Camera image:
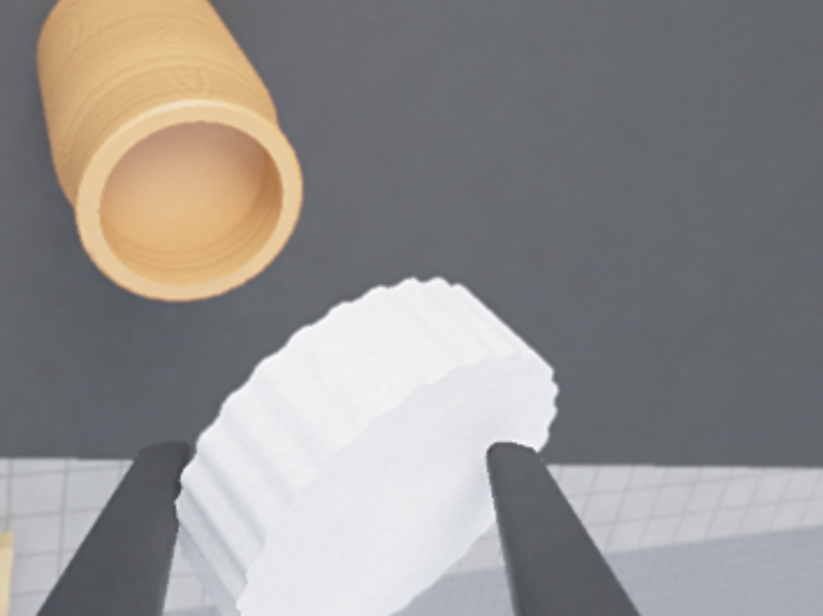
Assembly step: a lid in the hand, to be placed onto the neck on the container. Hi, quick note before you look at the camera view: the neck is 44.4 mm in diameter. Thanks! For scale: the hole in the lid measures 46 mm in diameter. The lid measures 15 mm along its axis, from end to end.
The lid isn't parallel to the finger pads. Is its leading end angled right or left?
Left
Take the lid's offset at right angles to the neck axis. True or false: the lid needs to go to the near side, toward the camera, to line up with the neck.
False
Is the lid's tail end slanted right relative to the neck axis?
Yes
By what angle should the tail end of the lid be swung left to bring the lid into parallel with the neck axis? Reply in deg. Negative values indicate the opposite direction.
14
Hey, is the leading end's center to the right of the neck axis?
Yes
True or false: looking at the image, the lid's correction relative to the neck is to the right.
False
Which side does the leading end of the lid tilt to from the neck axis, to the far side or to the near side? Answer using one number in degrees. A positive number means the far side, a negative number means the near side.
-17
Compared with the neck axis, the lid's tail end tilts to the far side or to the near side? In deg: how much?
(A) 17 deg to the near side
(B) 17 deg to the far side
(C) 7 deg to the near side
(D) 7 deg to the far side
B
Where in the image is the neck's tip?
[193, 206]
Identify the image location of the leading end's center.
[340, 431]
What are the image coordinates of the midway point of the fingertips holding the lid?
[338, 451]
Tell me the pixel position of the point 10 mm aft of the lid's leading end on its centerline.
[386, 485]
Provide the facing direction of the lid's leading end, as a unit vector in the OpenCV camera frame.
[-0.59, -0.53, 0.61]
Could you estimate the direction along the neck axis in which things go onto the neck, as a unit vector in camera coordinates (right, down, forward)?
[-0.31, -0.43, 0.85]
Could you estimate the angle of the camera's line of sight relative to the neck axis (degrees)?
30 deg
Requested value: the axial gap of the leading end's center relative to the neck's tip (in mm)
75.9 mm
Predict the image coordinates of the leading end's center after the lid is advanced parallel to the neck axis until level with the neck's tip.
[221, 180]
